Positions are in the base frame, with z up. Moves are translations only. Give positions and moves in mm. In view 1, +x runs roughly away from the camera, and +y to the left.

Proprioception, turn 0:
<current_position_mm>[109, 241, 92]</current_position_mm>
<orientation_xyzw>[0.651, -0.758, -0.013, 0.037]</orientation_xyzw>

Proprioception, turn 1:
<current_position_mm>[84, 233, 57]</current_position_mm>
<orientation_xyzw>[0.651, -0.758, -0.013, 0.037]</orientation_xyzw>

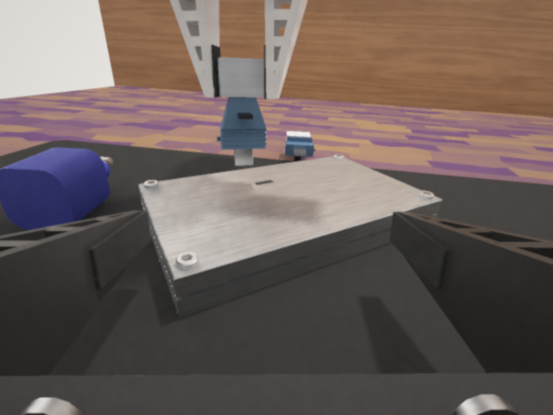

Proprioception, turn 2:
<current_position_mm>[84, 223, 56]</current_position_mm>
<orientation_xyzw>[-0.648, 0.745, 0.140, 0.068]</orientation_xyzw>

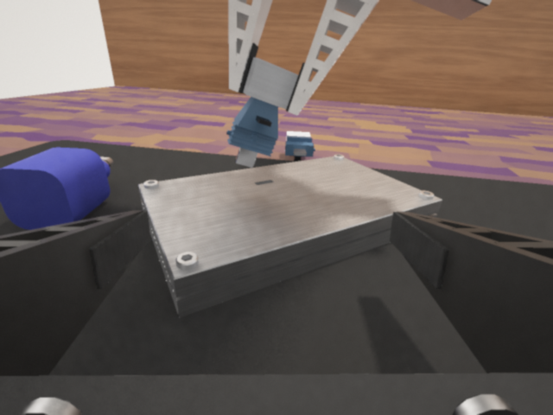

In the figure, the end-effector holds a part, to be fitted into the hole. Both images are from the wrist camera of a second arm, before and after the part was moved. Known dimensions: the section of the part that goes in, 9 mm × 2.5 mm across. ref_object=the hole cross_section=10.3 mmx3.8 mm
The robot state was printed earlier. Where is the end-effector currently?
[84, 223, 56]
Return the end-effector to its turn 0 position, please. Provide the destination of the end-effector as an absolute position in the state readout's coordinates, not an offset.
[109, 241, 92]
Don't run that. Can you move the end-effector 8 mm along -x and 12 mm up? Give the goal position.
[76, 223, 68]
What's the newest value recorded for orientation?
[-0.648, 0.745, 0.140, 0.068]
